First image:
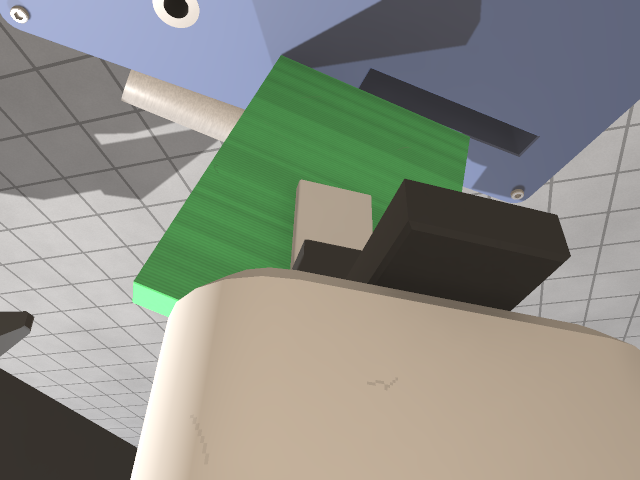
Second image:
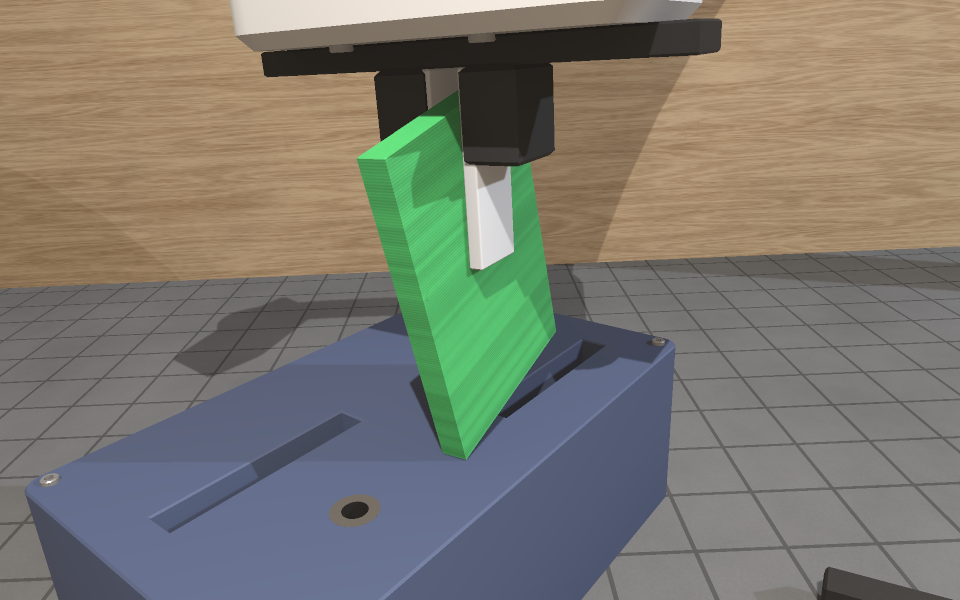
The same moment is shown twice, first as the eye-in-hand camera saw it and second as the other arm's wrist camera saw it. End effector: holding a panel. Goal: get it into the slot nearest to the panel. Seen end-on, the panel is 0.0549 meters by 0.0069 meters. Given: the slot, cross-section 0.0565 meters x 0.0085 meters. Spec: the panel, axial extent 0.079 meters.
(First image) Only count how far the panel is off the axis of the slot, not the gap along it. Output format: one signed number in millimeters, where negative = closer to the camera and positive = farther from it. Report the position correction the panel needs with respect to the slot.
13

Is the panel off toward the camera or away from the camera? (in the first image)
toward the camera

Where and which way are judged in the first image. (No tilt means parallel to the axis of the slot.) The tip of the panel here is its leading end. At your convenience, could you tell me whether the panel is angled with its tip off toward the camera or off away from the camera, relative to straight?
Away

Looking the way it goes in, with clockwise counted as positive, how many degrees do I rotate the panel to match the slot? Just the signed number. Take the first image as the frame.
+7.2

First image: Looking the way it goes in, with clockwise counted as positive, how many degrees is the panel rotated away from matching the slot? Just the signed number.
-7.2

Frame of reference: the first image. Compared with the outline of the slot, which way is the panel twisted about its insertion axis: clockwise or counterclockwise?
It's twisted counterclockwise.

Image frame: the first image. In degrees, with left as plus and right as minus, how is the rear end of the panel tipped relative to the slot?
+12.1°

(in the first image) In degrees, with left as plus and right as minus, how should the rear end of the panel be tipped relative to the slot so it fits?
-12.1°

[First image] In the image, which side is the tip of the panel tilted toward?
Right

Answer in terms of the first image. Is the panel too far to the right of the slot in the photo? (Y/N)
N

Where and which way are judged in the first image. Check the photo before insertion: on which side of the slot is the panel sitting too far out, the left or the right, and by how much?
The left, 21 mm
